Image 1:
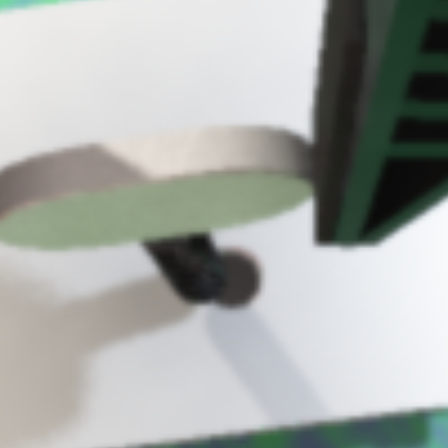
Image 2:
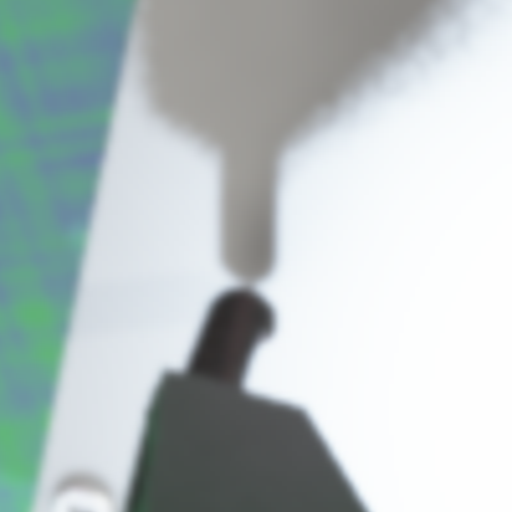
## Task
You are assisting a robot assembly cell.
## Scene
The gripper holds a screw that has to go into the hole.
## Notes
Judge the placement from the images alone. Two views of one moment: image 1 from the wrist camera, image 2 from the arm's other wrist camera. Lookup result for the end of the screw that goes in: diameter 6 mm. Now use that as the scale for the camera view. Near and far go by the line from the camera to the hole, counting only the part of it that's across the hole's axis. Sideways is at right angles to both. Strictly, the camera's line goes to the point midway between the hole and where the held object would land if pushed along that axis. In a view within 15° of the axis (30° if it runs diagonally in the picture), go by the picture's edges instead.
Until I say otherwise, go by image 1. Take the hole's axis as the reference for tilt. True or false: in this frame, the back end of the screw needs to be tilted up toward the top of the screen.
False

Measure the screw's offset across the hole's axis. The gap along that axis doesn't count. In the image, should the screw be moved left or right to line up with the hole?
Right

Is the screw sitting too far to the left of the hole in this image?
Yes

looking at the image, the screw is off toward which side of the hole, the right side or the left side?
the left side

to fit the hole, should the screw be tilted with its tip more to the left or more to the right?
left

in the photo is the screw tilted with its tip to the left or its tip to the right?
right

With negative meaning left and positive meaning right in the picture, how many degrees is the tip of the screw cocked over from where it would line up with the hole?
5°
